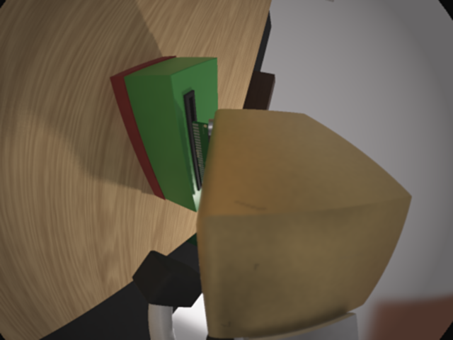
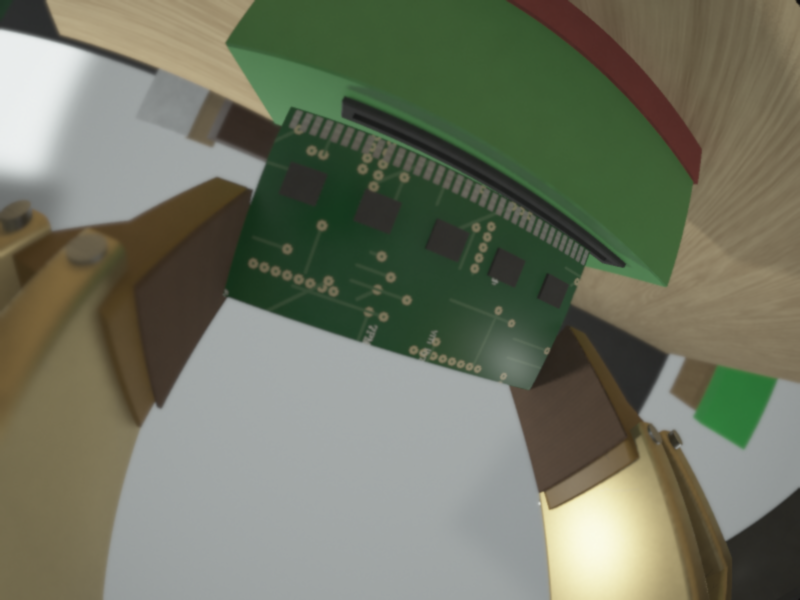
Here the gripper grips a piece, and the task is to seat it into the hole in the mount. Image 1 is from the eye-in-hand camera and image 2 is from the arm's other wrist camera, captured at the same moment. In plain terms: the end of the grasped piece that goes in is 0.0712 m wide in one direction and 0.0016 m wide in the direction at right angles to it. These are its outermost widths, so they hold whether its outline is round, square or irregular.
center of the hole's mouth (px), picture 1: (196, 150)
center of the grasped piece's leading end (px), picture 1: (199, 167)
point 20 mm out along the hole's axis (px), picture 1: (225, 158)
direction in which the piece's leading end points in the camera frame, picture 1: [-0.92, -0.27, 0.30]
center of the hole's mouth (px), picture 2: (510, 193)
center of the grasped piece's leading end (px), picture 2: (467, 178)
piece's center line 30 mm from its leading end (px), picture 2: (410, 321)
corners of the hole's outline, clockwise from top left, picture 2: (353, 112), (612, 263), (603, 261), (352, 118)
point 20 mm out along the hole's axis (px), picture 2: (475, 277)
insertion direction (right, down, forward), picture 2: [0.39, -0.91, -0.17]
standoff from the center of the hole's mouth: 3.0 mm
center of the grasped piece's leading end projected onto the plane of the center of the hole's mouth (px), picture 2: (472, 164)
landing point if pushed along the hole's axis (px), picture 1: (195, 166)

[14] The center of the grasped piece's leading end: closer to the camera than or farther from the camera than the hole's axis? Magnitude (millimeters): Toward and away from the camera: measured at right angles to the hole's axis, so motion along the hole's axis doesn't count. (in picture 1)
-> farther, 6.0 mm

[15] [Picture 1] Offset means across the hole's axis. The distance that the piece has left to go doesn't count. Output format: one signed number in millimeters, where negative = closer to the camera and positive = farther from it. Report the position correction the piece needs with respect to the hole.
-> -6.0

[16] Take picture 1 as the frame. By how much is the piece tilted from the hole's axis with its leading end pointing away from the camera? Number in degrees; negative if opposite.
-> 1

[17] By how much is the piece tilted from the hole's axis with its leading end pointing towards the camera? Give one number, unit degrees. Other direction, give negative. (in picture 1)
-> -1

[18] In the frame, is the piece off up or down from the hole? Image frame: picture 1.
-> down

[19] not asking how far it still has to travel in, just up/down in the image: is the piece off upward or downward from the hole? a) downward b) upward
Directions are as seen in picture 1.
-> a

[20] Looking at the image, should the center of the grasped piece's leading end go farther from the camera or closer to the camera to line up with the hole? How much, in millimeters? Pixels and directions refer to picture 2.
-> farther, 8.1 mm

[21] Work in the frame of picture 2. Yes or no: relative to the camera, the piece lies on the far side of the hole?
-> No
